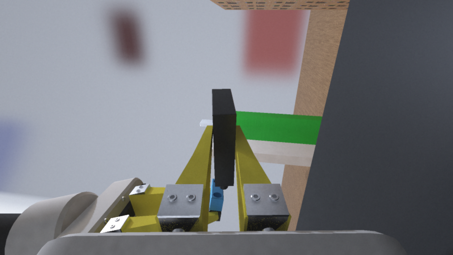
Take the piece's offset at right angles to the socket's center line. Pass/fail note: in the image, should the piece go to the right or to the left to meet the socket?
To the left
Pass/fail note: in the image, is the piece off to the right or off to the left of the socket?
Off to the right
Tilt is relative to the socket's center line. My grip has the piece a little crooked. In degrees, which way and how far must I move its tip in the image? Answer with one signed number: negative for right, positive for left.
7°
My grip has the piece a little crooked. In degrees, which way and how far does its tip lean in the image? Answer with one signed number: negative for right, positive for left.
-7°
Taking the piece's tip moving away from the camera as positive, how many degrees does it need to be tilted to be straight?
-20°
